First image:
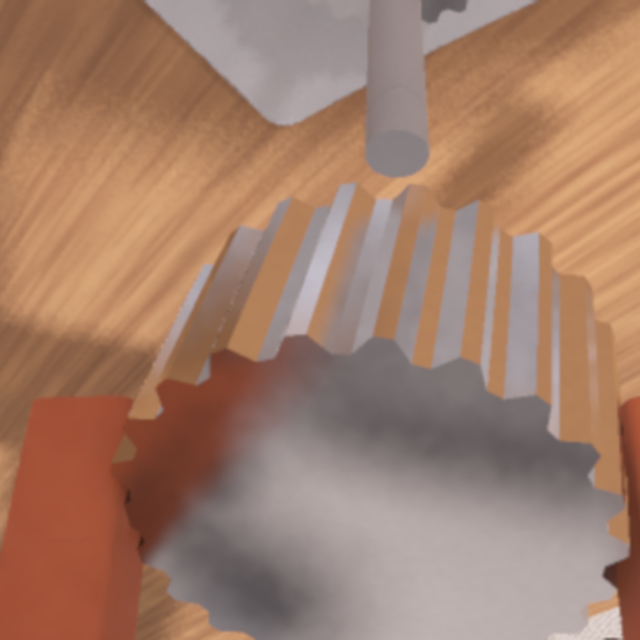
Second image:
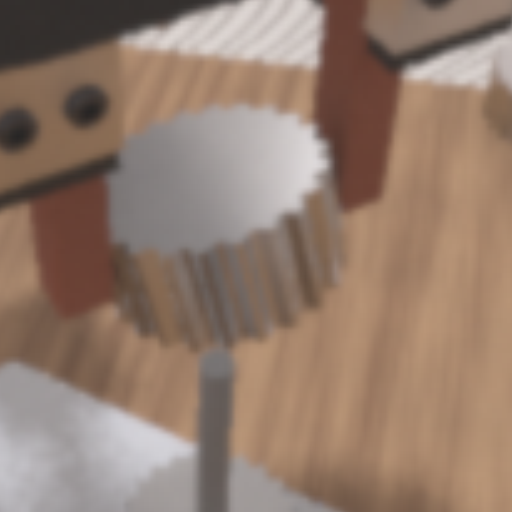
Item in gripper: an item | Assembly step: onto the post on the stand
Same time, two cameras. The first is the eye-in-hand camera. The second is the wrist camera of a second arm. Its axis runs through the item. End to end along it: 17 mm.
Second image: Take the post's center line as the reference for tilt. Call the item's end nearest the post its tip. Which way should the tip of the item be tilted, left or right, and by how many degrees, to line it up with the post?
Left, 13.7 degrees
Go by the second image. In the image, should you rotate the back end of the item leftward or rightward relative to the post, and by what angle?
Rightward, 13.7°
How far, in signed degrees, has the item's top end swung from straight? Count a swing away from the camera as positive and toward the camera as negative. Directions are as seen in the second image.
+7.3°
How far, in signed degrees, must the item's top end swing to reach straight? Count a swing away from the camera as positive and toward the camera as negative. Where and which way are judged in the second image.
-7.3°
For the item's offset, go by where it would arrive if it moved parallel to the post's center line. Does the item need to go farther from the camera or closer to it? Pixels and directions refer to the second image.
Farther from the camera, by 2 mm.
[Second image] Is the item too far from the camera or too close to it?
Too close to the camera, by 2 mm.
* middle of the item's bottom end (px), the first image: [395, 377]
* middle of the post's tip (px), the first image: [397, 154]
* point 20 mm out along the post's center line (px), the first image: [399, 319]
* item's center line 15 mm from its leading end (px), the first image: [366, 525]
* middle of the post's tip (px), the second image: [217, 363]
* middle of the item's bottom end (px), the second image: [225, 267]
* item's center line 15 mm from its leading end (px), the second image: [202, 183]
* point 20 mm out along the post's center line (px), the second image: [220, 277]
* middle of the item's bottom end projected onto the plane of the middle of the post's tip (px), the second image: [221, 372]
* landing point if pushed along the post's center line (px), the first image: [393, 170]
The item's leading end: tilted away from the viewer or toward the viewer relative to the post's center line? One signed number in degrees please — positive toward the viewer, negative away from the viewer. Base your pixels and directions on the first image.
-13.5
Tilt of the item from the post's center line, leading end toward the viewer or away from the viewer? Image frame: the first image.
away
